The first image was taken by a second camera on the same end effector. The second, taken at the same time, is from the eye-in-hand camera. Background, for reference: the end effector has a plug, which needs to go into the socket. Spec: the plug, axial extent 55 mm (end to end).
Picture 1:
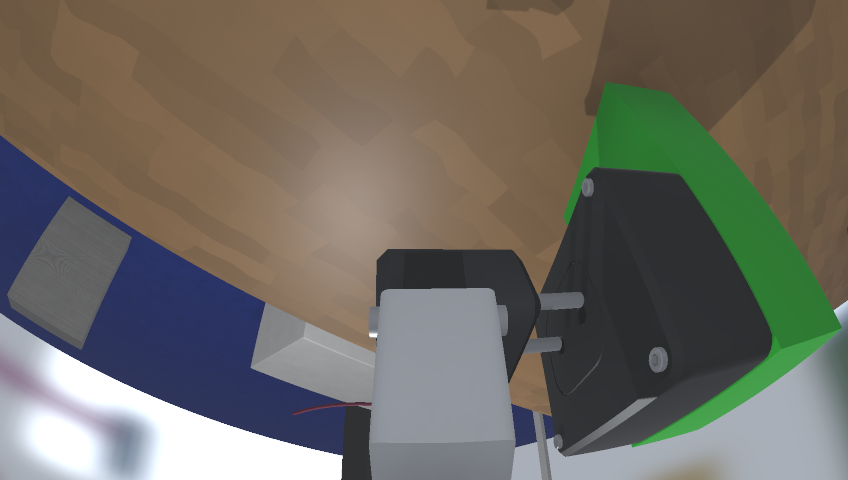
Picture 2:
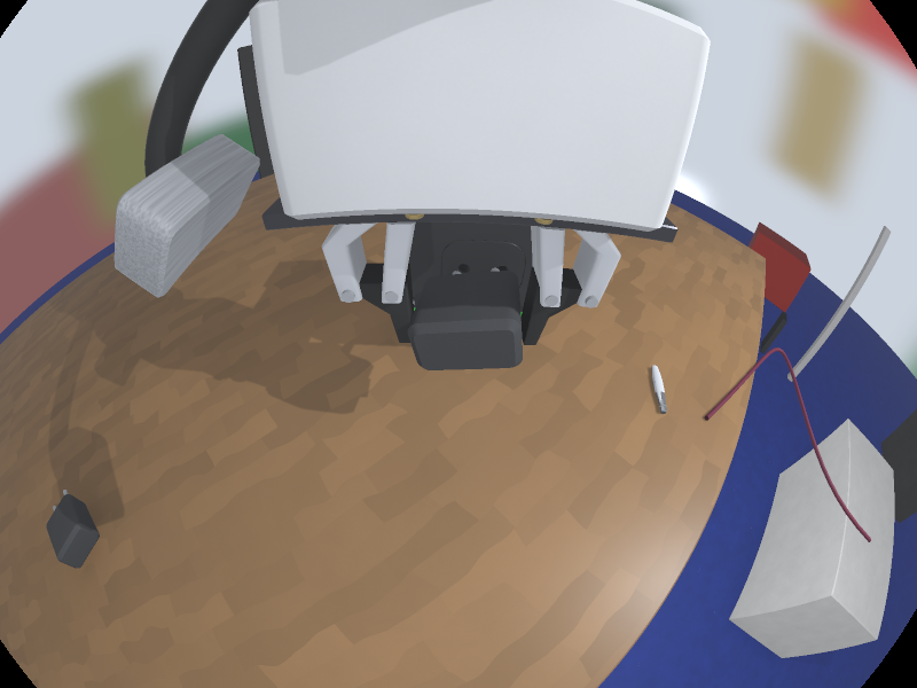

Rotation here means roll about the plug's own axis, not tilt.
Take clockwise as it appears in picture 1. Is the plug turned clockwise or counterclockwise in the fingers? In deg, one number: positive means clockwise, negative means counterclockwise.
-11
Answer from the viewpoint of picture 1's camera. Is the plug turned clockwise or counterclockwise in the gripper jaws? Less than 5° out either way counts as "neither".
counterclockwise
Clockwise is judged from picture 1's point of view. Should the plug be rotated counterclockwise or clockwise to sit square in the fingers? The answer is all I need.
clockwise
